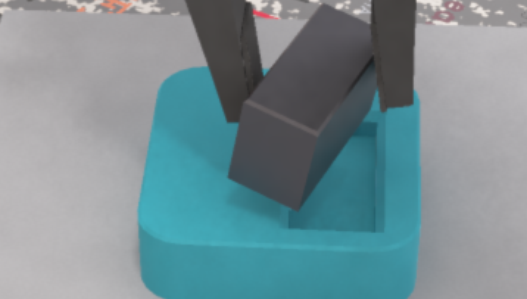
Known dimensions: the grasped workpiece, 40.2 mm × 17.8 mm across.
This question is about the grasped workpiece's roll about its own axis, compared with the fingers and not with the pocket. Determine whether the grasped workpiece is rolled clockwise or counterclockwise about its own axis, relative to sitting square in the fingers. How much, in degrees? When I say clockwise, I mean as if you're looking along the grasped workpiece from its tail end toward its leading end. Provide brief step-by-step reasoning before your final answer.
Across its leading end, its midline runs from (268, 130) to (332, 160)
Square in the fingers, that would run from (264, 139) to (335, 150)
So it's rolled about 25° clockwise
Answer: 25 degrees clockwise

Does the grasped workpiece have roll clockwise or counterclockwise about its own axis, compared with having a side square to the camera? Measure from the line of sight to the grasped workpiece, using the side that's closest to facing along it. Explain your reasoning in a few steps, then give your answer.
Across its leading end, its midline runs from (268, 130) to (332, 160)
Square to the camera, that would run from (265, 136) to (335, 153)
So it's rolled about 16° clockwise
Answer: clockwise

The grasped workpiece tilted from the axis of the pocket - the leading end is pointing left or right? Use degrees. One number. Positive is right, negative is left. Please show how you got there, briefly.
Leading end at (300, 145)
20 mm back along its center line: (316, 80)
If it were straight, that would be at (302, 72)
The difference has a component of 14.8 px right
At about 4.53 px/mm, that's 14.8 / 4.53 = 3.3 mm
Its tail end leans asin(3.3 / 20) = 9° that way, so its leading end points left
Answer: -9

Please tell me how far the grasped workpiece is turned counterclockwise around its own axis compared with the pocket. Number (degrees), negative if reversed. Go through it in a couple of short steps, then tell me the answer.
Across its leading end, its midline runs from (268, 130) to (332, 160)
Matched to the pocket, that would run from (265, 139) to (335, 150)
So it's rolled about 22° clockwise
Answer: -22

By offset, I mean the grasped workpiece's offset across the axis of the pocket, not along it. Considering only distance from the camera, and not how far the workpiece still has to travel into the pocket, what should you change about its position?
Move it farther from the camera

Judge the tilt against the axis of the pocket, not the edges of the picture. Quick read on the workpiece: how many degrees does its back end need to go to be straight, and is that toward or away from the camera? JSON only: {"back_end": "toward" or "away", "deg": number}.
{"back_end": "away", "deg": 7}

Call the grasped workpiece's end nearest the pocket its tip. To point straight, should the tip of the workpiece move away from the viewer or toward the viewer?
toward

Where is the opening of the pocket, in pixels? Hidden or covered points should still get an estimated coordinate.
(334, 167)

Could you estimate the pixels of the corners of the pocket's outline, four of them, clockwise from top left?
(296, 112), (377, 115), (375, 226), (288, 223)

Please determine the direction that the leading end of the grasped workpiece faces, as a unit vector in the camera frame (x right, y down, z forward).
[-0.15, 0.62, 0.77]

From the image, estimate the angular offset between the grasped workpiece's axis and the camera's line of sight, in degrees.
47

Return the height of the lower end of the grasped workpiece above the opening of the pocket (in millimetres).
8.4

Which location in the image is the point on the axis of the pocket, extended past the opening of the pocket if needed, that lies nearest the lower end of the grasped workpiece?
(335, 138)

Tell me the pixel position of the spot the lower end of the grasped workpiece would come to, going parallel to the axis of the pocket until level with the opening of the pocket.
(299, 174)

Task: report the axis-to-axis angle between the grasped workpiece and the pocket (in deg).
11
